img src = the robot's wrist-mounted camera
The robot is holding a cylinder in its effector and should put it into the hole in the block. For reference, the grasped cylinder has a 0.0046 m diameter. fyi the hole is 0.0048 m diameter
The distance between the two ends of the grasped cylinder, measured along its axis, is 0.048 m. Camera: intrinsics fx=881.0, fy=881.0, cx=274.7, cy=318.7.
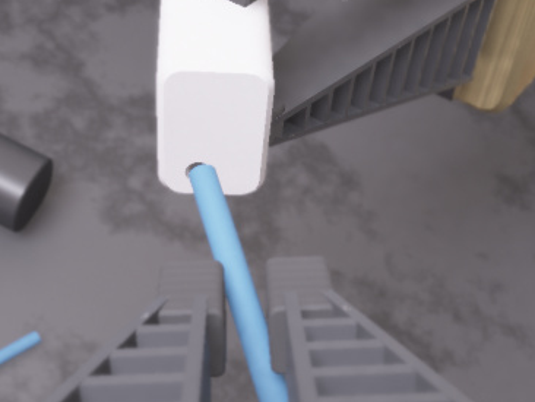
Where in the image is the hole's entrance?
(198, 172)

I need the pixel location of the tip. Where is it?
(202, 173)

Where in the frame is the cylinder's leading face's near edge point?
(203, 164)

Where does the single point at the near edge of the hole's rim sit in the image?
(198, 162)

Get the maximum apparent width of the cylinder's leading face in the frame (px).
28

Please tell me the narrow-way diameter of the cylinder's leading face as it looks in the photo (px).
16

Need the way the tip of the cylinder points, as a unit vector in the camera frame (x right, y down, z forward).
[-0.29, -0.86, 0.42]

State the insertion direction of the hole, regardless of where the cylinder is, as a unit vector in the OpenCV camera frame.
[-0.05, -0.78, 0.62]

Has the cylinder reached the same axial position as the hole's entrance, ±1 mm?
No

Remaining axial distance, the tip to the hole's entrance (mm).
9 mm

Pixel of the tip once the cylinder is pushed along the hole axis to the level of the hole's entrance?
(202, 136)

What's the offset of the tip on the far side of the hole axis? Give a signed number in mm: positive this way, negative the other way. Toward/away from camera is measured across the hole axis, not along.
-8

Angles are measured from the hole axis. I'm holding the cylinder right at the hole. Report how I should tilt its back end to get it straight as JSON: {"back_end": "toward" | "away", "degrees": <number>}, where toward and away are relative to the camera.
{"back_end": "toward", "degrees": 11.4}

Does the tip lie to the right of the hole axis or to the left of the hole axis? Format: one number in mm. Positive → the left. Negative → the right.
-1

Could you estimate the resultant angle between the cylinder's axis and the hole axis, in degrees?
18.7
